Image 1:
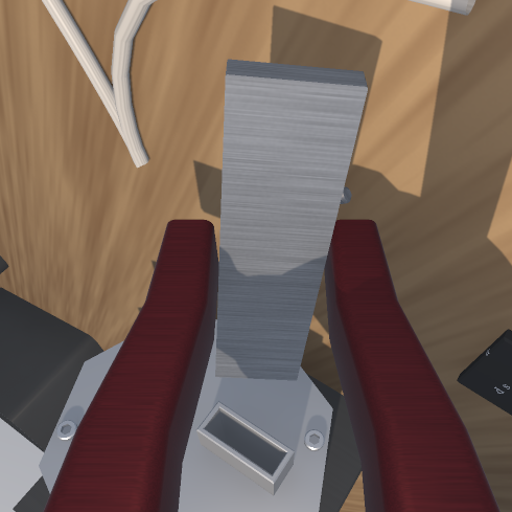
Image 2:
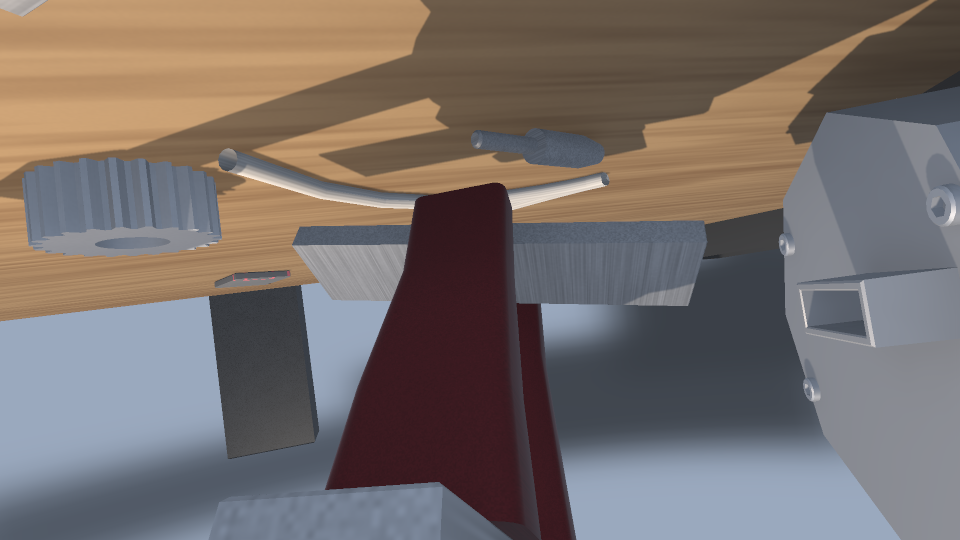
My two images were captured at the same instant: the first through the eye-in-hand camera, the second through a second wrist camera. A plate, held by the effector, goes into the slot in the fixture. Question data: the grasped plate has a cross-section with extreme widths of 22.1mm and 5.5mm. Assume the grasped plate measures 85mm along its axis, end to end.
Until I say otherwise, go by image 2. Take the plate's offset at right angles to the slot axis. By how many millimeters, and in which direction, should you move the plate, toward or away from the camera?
3 mm toward the camera
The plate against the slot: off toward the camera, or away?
away
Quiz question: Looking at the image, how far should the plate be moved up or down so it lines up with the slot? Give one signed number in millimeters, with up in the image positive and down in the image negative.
-12 mm
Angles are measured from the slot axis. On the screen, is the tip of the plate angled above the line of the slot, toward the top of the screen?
No
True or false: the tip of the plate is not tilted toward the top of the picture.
True
